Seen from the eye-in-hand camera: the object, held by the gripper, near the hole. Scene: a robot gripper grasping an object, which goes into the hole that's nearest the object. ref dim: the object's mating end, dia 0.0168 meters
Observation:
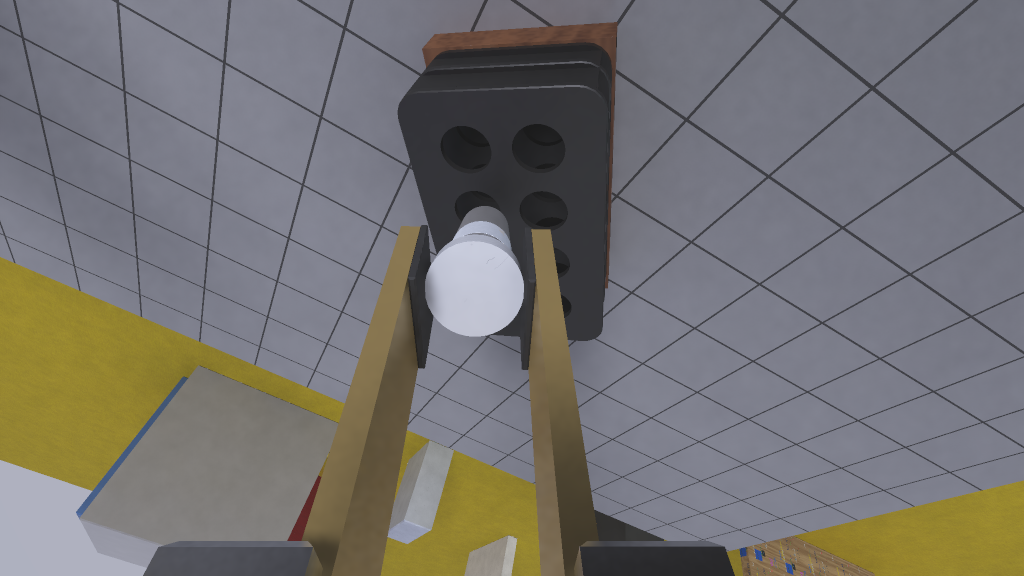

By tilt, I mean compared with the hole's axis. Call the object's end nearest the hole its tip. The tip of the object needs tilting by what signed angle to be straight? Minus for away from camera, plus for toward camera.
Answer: +31.1°
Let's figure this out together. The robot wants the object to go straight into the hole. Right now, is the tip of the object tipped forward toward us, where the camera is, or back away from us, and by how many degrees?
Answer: Back away from us, 31.1 degrees.
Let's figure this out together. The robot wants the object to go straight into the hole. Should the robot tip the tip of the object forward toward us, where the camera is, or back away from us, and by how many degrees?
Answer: Forward toward us, 31.1 degrees.
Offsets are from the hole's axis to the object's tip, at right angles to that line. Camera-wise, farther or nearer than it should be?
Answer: Nearer
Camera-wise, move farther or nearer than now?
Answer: Farther
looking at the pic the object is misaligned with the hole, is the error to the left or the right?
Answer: to the right
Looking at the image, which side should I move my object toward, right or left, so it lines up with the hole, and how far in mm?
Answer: Left, 5 mm
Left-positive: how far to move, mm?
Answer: 5 mm
